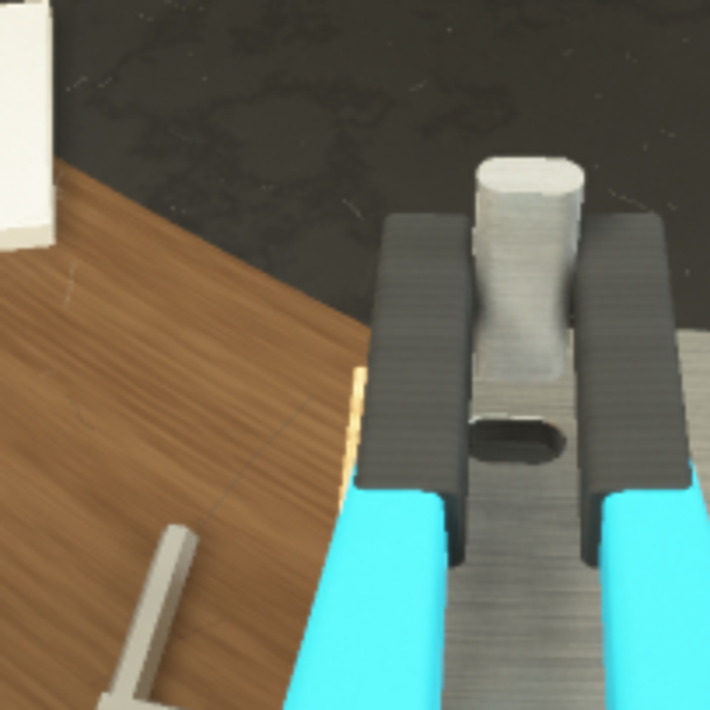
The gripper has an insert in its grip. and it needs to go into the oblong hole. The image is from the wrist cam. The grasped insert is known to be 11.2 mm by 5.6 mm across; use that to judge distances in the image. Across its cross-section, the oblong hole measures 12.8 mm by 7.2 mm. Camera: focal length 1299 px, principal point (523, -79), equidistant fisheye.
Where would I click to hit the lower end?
(518, 364)

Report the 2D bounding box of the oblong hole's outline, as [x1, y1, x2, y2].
[462, 416, 563, 463]

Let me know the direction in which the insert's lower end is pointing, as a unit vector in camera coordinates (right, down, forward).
[-0.04, 0.86, 0.50]

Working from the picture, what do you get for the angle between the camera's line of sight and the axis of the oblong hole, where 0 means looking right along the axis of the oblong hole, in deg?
37°

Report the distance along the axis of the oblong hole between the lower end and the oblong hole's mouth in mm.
11 mm

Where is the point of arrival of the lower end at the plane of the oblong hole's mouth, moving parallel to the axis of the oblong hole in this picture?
(513, 420)

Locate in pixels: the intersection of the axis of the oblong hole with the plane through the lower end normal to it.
(518, 383)

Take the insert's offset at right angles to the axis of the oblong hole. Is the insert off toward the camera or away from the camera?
away from the camera

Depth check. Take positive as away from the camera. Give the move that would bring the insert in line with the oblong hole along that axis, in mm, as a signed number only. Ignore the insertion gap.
-3

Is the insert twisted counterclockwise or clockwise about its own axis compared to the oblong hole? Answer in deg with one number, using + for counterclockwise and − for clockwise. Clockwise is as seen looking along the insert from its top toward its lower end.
0

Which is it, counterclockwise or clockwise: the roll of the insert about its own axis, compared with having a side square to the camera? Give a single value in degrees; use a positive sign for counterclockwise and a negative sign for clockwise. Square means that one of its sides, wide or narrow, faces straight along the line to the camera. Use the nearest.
3
